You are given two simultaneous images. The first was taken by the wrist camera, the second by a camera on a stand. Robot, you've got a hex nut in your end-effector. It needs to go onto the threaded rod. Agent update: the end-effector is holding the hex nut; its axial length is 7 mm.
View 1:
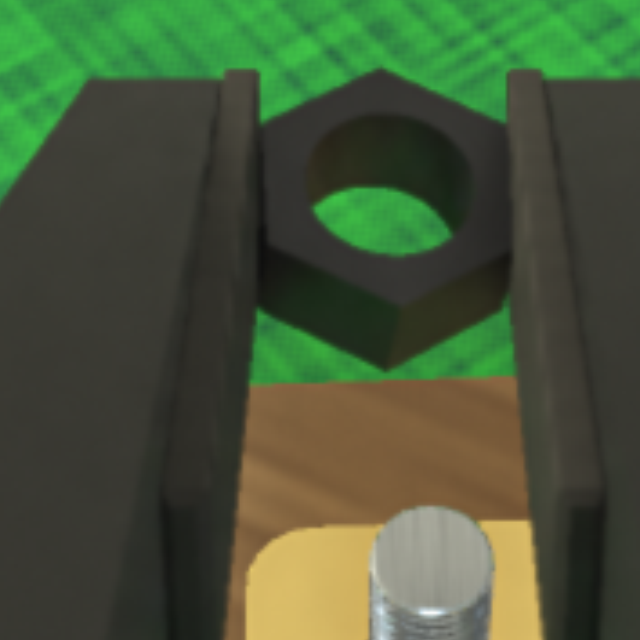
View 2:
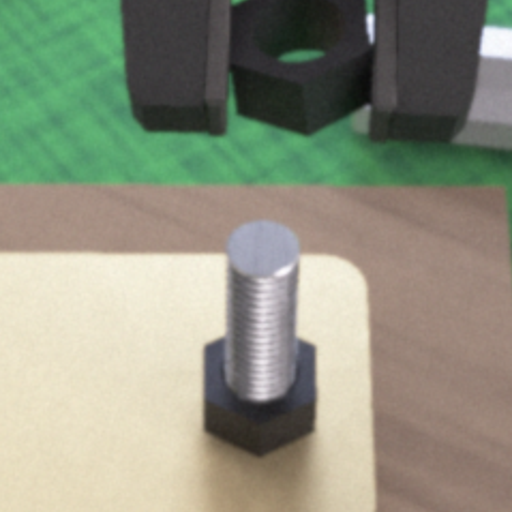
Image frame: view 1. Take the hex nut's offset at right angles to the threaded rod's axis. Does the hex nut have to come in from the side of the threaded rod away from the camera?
Yes

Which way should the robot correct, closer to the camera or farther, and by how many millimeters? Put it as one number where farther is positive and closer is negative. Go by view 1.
-3.1 mm
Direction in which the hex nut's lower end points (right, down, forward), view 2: [0.09, 0.59, 0.80]
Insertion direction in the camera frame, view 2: [-0.02, 0.54, 0.84]
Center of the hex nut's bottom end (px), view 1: (376, 254)
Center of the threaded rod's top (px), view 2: (263, 247)
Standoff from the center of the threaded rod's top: 27.7 mm

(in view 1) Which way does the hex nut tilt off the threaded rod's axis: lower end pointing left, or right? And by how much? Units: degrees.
6 degrees left

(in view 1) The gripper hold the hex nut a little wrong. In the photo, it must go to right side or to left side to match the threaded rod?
Right side

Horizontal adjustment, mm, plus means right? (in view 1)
3.5 mm
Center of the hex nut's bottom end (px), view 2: (303, 83)
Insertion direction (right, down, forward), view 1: [0.00, 0.60, 0.80]
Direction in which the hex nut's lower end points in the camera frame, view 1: [-0.11, 0.55, 0.83]
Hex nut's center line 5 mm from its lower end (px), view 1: (386, 202)
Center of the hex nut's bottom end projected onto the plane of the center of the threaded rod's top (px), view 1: (377, 513)
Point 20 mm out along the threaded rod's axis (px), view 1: (438, 383)
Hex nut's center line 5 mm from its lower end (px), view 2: (299, 42)
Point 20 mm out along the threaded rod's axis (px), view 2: (266, 114)
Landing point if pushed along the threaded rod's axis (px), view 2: (295, 272)
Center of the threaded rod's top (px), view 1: (431, 557)
